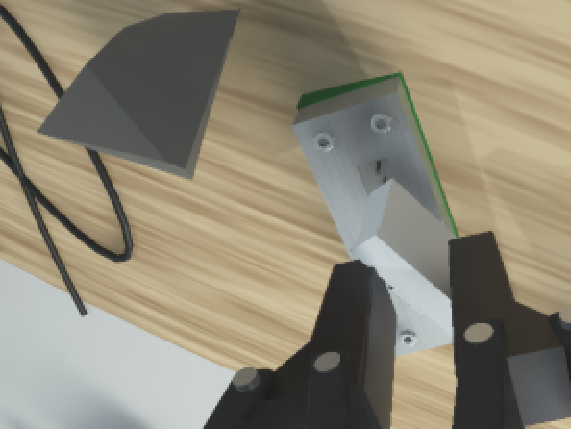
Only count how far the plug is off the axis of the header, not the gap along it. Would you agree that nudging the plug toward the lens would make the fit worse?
Yes
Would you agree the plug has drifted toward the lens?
Yes
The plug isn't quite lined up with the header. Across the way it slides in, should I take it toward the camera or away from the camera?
away
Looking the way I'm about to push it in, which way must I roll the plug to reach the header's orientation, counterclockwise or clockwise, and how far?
Clockwise, 24°.
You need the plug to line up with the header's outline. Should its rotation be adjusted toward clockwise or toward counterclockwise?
It should be adjusted toward clockwise.
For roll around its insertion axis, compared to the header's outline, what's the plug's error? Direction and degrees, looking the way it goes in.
Counterclockwise 24°
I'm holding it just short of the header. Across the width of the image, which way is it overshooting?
To the right.
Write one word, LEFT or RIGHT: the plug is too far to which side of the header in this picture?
RIGHT
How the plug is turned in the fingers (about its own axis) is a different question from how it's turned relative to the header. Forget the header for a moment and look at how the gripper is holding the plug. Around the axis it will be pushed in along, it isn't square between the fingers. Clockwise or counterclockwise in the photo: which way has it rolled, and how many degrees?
counterclockwise, 28 degrees
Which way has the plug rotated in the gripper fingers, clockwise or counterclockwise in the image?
Counterclockwise
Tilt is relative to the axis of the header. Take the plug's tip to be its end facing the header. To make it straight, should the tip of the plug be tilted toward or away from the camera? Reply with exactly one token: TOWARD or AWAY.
AWAY
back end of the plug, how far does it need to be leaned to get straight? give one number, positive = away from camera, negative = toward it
-12°
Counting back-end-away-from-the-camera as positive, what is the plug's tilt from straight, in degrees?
12 degrees
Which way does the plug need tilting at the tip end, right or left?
Left
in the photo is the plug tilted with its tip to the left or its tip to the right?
right
